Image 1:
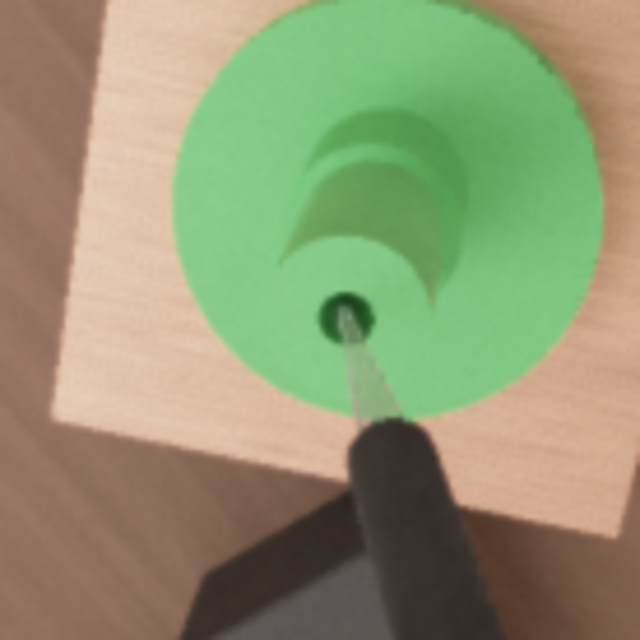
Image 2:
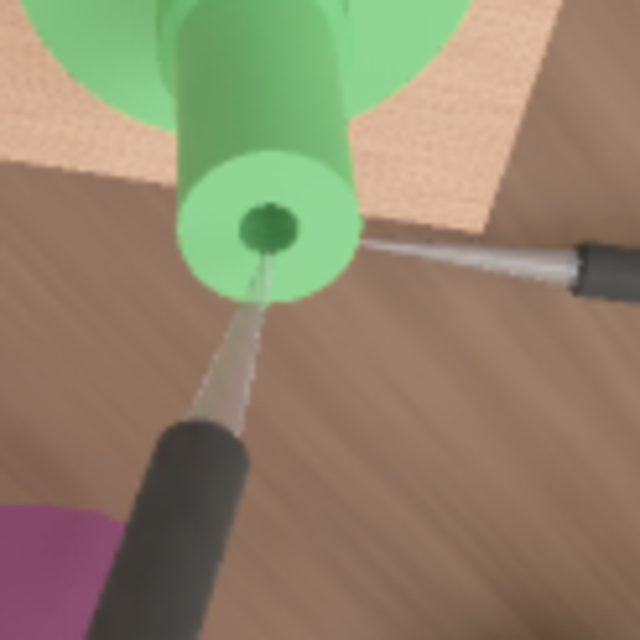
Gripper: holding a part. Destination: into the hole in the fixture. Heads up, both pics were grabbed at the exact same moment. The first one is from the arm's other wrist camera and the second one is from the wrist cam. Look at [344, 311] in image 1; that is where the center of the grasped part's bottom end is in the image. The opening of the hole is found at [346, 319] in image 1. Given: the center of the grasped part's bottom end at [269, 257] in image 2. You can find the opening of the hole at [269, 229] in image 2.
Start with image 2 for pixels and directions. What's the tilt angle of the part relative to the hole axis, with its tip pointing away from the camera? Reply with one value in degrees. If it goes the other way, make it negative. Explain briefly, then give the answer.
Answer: Tip at [269, 257]
50 mm back along its center line: [167, 562]
If it were straight, that would be at [297, 611]
The difference has a component of 47.5 px towards the camera
At about 8.96 px/mm, that's 47.5 / 8.96 = 5.3 mm
Its back end leans asin(5.3 / 50) = 6° that way, so its tip points away from the camera
Answer: 6
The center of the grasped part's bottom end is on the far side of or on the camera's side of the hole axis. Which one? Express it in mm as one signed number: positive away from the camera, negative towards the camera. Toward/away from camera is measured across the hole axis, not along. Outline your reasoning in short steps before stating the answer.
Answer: Image 2: tip at [269, 257], hole at [269, 229]
Image 1: tip at [344, 311], hole at [346, 319]
Let g be the gap along the axis, d the offset away from image 2's camera, and s the offset to the right in image 2
s ≈ -0.2 mm
In image 2 it looks 2.7 mm out along the axis: 0.56 g + 0.83 d = 2.7
In image 1 it looks -0.7 mm out along the axis: 0.31 g - 0.88 d + 0.36 s = -0.7
Solving: g = 2.5 mm, d = 1.6 mm
Answer: 1.6
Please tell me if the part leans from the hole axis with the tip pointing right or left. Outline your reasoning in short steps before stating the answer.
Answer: Tip at [269, 257]
50 mm back along its center line: [167, 562]
If it were straight, that would be at [297, 611]
The difference has a component of 124.7 px left
At about 12.4 px/mm, that's 124.7 / 12.4 = 10.1 mm
Its back end leans asin(10.1 / 50) = 12° that way, so its tip points right
Answer: Right
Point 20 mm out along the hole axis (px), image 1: [327, 380]
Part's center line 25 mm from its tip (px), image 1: [376, 411]
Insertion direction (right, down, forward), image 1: [0.07, -0.40, 0.91]
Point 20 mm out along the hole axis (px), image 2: [279, 351]
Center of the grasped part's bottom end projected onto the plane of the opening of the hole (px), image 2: [268, 242]
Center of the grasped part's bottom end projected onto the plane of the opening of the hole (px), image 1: [346, 304]
